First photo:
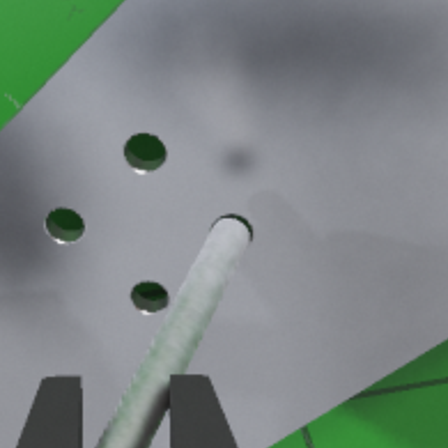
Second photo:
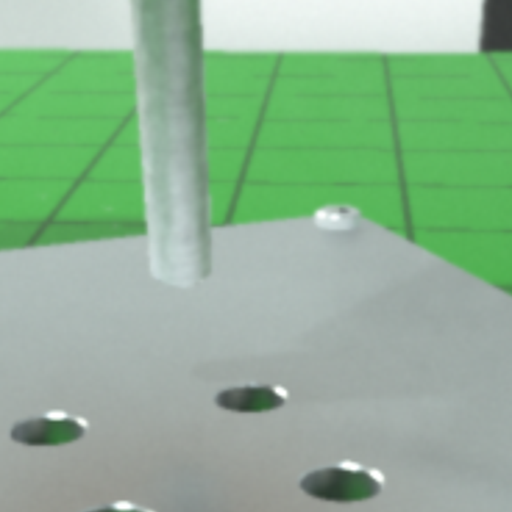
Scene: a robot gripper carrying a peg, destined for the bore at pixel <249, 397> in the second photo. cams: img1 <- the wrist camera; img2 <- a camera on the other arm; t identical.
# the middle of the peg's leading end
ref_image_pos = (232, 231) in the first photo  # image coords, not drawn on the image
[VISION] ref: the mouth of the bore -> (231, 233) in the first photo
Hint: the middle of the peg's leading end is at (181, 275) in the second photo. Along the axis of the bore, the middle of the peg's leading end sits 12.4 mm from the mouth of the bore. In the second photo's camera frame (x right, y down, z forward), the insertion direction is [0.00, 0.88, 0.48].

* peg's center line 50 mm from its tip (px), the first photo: (124, 443)
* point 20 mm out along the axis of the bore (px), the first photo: (224, 296)
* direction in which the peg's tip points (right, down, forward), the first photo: [0.37, -0.64, 0.67]
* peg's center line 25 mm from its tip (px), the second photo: (168, 41)
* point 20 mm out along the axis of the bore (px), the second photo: (250, 213)
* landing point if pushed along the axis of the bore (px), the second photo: (184, 384)
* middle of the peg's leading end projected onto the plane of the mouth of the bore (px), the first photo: (236, 194)

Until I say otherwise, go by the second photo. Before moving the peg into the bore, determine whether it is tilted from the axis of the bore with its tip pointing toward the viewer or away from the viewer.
away

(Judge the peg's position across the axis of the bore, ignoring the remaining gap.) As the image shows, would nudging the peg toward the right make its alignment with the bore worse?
No

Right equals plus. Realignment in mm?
7 mm

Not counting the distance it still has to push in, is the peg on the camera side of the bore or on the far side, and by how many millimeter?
On the far side, 4 mm.
